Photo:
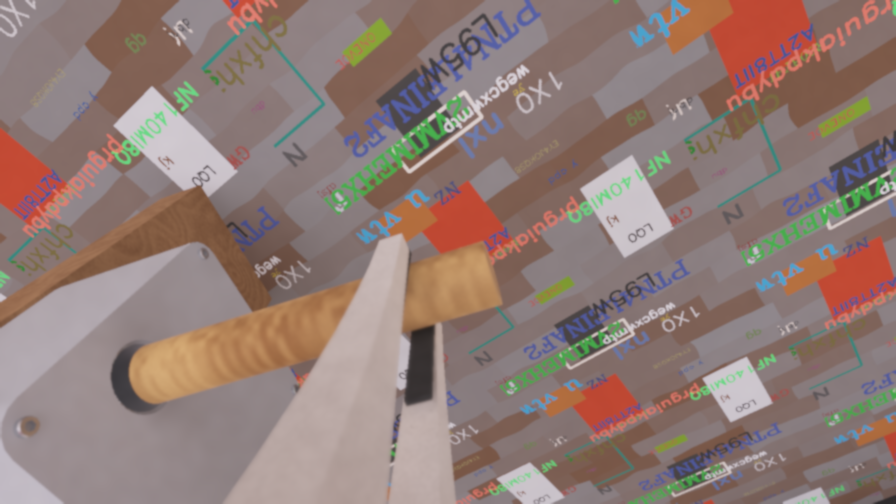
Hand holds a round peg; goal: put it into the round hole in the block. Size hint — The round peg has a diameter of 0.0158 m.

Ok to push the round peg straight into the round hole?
Yes. It's lined up and straight, so push it straight in.
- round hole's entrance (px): (145, 376)
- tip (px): (155, 373)
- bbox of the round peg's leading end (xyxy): [129, 344, 178, 403]
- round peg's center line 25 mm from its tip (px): (238, 348)
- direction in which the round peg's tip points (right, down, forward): [-0.95, 0.29, 0.14]
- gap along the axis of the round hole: 3 mm
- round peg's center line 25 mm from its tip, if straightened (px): (238, 348)
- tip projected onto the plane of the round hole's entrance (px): (145, 376)
